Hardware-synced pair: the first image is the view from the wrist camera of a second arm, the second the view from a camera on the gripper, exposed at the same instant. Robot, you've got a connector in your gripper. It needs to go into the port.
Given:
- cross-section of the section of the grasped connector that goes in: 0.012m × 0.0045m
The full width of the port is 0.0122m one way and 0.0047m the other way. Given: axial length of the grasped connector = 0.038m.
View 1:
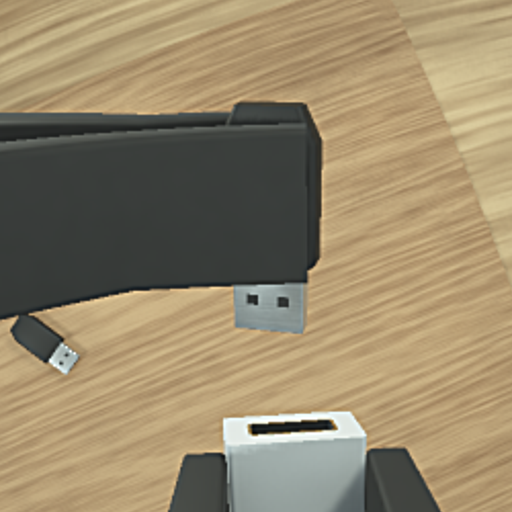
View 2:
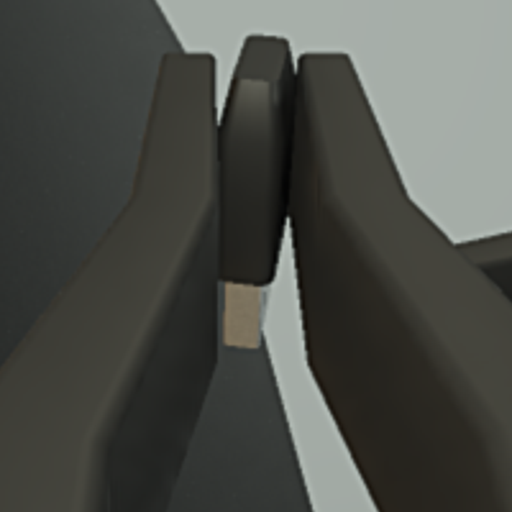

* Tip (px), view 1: (271, 326)
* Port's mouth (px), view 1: (291, 427)
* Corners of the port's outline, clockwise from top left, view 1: (249, 424), (329, 419), (335, 429), (252, 434)
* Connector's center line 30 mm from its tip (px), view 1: (270, 154)
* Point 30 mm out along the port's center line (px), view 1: (287, 222)
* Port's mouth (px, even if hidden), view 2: (416, 320)
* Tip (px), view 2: (248, 316)
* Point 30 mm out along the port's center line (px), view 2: (392, 152)
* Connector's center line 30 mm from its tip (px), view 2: (258, 121)
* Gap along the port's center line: 11.1 mm
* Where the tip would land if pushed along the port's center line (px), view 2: (264, 370)
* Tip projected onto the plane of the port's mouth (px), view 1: (272, 387)
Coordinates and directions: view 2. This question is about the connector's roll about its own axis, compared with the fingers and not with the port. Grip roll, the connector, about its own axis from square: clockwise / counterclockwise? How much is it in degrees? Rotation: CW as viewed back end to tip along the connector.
Clockwise, 11 deg
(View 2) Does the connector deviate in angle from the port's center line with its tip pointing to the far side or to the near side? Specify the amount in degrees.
Near side, 1 deg
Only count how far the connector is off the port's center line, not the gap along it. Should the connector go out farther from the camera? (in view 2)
Yes
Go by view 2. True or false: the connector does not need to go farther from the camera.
False
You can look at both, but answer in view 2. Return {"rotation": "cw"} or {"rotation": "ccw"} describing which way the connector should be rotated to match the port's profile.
{"rotation": "ccw"}
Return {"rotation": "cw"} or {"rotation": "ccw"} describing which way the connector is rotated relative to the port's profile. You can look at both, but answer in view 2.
{"rotation": "cw"}
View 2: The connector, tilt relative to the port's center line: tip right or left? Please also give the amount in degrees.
Left, 14 deg
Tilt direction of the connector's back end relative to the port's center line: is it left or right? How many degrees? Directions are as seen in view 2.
Right, 14 deg
